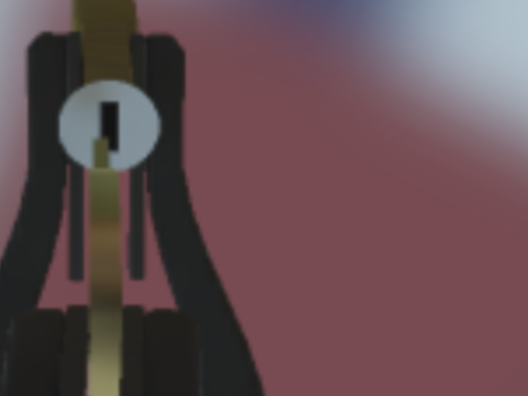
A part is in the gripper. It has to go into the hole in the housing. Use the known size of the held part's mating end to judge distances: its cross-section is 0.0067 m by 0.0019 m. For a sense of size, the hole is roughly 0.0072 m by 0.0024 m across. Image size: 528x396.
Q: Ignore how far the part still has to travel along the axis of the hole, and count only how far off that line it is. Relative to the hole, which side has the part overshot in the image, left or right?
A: Left

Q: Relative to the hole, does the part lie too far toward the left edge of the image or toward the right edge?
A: It lies too far toward the left edge.
